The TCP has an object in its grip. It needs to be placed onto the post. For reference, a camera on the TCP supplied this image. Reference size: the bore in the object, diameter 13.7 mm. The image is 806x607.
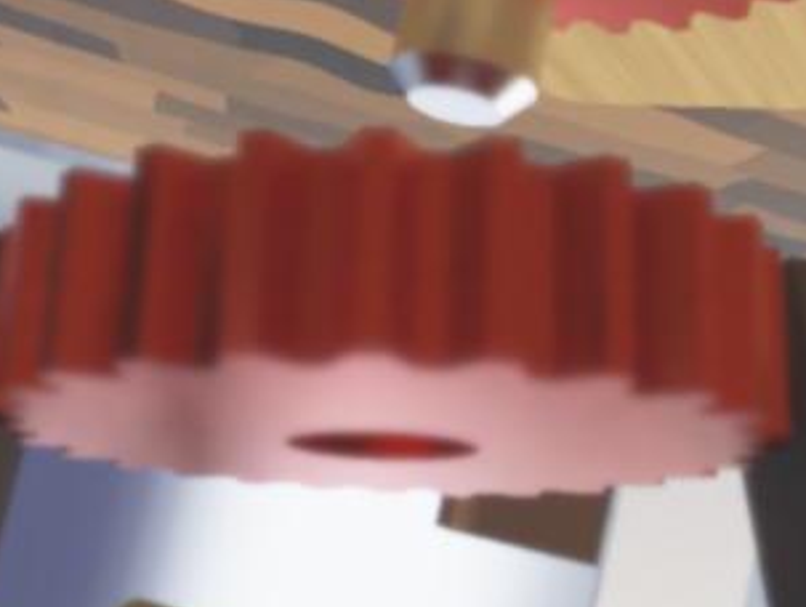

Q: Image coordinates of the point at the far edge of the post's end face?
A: (452, 121)
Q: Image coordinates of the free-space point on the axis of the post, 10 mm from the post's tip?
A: (426, 232)
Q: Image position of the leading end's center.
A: (388, 283)
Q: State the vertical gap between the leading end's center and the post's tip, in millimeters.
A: 14.9
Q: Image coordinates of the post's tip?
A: (456, 107)
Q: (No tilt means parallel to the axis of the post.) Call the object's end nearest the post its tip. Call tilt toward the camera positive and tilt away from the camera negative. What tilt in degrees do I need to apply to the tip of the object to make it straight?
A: +8°
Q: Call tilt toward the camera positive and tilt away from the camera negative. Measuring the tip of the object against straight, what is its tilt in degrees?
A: -8°
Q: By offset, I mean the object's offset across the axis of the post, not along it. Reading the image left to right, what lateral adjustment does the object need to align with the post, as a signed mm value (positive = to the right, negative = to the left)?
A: +1.8 mm
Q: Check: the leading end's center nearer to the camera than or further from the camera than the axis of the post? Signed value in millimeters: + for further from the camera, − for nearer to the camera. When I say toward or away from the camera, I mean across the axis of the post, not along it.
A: -3.4
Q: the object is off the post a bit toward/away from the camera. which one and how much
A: toward, 3.4 mm
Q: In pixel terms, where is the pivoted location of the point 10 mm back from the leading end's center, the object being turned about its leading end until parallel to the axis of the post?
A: (355, 418)
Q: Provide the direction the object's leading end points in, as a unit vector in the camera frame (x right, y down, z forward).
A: [0.04, -0.97, 0.25]
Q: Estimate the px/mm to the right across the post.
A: 13.1
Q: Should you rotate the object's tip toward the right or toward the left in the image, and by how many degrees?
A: Toward the right, 11°
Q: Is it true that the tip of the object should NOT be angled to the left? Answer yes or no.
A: yes
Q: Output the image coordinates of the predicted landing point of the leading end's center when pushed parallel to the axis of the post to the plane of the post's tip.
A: (435, 87)
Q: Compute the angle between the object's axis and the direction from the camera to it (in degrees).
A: 73
